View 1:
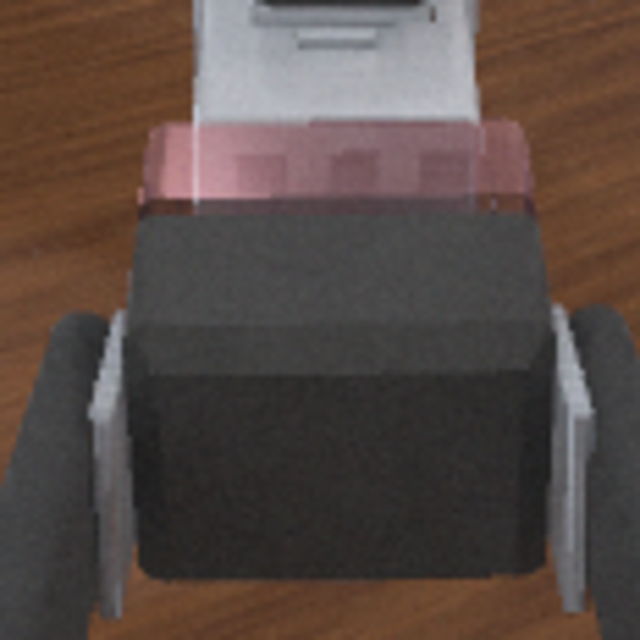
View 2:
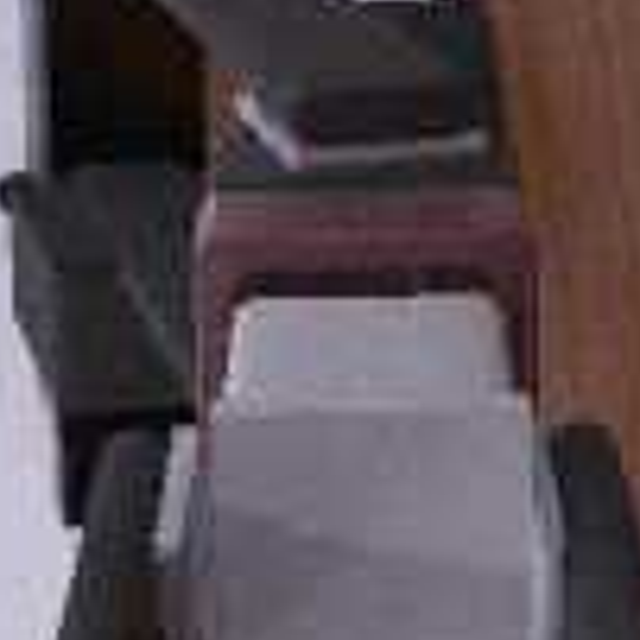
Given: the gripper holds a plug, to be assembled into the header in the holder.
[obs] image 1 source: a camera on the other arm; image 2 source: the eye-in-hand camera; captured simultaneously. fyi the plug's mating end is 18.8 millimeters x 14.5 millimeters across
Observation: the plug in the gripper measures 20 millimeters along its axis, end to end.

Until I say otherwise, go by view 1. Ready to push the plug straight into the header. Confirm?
Yes. It's lined up and straight, so push it straight in.
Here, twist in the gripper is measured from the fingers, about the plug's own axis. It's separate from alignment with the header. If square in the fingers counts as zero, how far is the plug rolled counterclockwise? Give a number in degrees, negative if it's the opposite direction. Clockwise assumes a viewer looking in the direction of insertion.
0
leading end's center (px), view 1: [337, 212]
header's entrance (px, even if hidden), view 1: [338, 245]
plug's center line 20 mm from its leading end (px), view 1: [335, 65]
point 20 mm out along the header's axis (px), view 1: [336, 92]
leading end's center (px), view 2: [369, 454]
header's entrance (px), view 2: [368, 428]
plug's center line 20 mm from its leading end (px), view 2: [374, 603]
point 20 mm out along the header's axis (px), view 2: [373, 570]
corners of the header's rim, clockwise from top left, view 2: [229, 270], [501, 264], [503, 578], [240, 583]
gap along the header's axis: 4 mm
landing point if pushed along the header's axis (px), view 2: [368, 428]
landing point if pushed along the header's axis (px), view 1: [338, 245]
